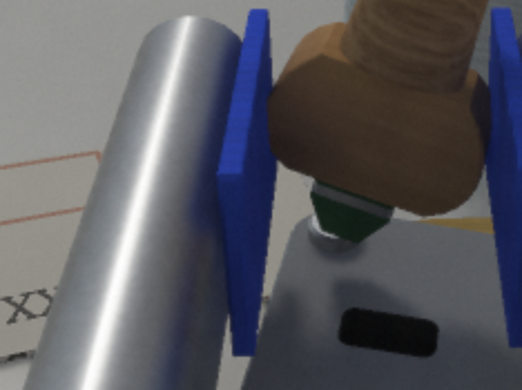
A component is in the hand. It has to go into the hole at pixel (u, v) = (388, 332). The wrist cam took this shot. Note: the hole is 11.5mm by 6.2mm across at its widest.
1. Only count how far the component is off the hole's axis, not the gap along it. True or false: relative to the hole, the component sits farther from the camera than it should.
True

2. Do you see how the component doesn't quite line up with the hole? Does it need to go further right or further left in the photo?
It needs to go further right.

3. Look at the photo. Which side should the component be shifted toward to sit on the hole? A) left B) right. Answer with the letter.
B

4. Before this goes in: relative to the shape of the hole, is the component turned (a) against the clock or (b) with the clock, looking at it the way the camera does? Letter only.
b

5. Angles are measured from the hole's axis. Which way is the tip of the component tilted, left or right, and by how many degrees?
Left, 10 degrees

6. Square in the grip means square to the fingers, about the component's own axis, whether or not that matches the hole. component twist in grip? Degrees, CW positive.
+12°
